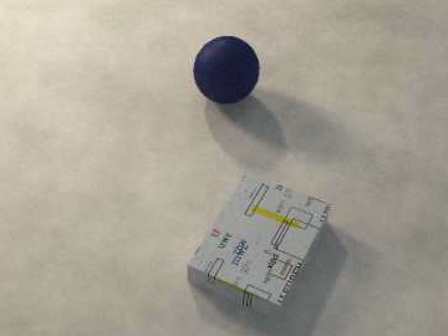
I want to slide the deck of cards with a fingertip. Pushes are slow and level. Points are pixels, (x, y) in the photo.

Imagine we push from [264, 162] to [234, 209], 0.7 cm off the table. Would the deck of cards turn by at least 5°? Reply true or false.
true
